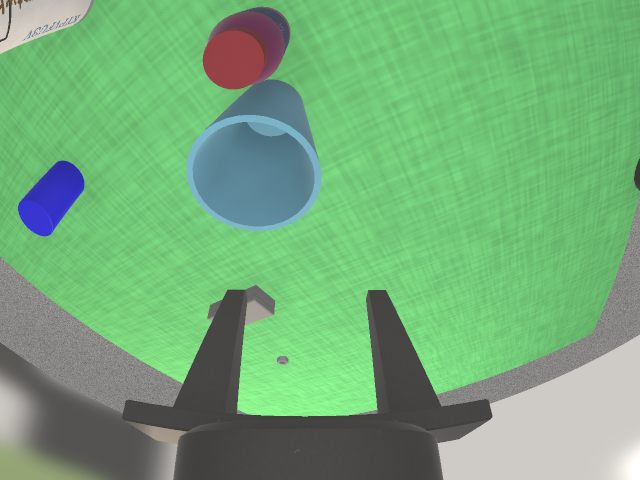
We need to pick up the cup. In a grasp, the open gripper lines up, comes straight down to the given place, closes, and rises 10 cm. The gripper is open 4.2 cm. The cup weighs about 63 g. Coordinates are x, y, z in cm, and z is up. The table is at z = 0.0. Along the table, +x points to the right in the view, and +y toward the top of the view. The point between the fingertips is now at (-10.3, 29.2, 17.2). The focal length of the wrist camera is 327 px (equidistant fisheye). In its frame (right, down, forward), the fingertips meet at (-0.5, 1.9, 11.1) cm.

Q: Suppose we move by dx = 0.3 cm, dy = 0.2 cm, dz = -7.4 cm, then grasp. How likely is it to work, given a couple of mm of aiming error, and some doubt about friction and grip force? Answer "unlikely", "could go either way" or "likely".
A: could go either way

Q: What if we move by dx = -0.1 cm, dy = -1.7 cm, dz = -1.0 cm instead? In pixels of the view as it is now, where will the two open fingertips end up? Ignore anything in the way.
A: (253, 301) and (356, 301)

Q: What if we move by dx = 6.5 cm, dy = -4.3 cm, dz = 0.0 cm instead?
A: (406, 346) and (485, 338)

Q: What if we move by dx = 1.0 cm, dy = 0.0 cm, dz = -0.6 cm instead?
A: (275, 280) and (391, 280)

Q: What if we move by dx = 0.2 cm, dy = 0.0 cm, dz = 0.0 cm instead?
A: (251, 294) and (372, 294)
